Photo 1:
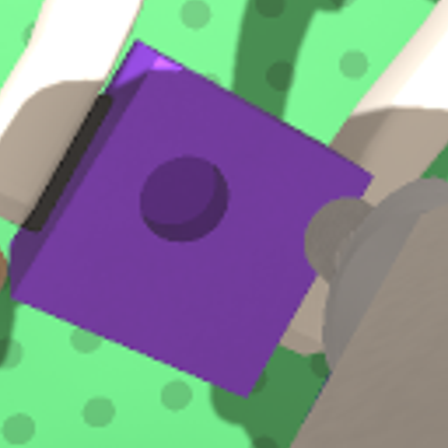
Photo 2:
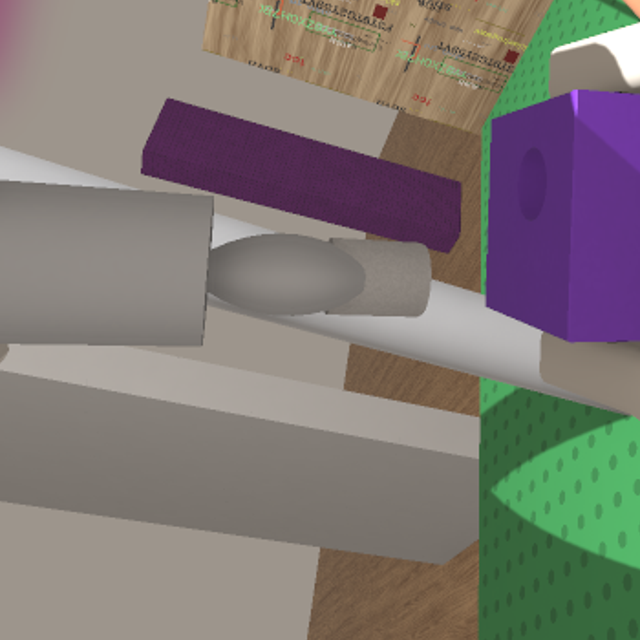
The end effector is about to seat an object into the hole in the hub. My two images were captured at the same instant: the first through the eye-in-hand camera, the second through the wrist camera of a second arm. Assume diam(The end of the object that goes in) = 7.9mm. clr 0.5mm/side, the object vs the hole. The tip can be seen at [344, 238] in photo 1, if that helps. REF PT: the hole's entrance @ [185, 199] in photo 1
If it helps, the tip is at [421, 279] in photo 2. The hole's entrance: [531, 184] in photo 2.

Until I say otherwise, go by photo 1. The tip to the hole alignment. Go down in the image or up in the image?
Up
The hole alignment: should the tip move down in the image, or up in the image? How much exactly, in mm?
1.5 mm up
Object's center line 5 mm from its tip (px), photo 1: [360, 251]
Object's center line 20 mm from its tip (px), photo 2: [226, 271]
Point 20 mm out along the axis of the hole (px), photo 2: [366, 176]
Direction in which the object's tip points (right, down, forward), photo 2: [0.95, 0.07, 0.30]
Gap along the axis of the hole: 14.6 mm
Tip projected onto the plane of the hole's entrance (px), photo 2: [546, 280]
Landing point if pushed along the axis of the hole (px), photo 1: [302, 201]
